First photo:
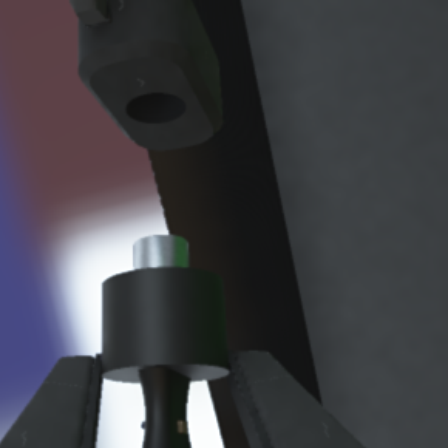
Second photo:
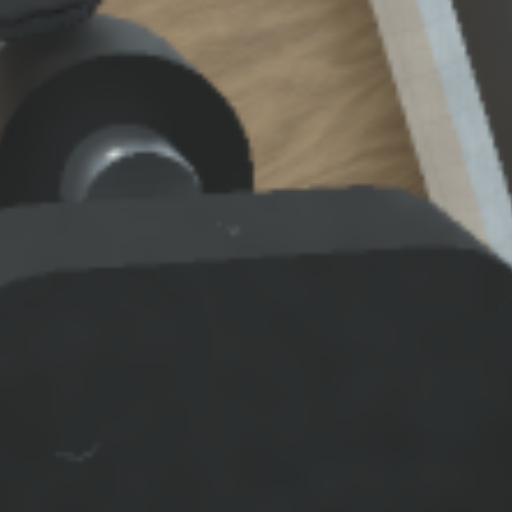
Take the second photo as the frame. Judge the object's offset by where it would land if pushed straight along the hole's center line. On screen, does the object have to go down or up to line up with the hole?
Down
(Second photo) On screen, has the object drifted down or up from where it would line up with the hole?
Up
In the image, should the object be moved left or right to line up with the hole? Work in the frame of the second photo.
Left
